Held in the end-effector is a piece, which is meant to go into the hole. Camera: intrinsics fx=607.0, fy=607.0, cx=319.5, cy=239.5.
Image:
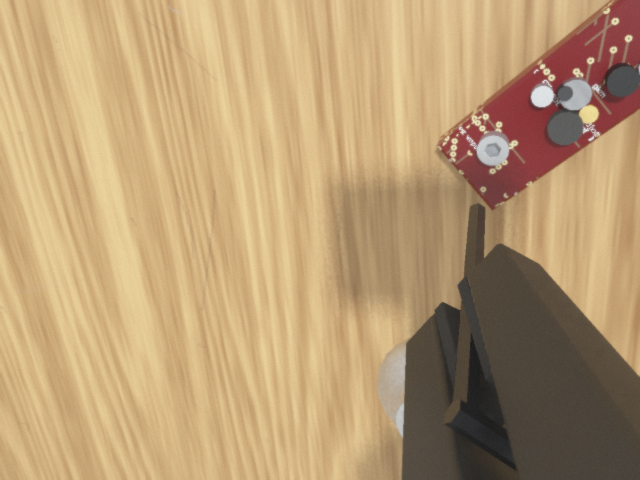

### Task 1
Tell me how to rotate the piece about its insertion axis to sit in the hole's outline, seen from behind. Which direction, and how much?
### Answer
Clockwise, 14 degrees

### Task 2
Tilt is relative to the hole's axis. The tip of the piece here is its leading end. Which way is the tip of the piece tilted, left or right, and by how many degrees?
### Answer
Left, 3 degrees

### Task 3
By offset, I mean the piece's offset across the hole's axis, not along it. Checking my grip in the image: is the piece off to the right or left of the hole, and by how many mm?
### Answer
Left, 0.7 mm

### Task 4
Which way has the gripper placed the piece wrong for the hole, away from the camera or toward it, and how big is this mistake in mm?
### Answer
Toward the camera, 0.7 mm.

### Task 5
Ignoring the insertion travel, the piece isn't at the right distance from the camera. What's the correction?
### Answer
Move it farther from the camera.

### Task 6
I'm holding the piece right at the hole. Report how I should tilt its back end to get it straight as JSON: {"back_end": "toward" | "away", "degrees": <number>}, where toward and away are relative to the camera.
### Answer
{"back_end": "toward", "degrees": 3}

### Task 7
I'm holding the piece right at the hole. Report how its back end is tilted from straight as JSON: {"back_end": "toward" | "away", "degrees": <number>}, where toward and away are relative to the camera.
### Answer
{"back_end": "away", "degrees": 3}
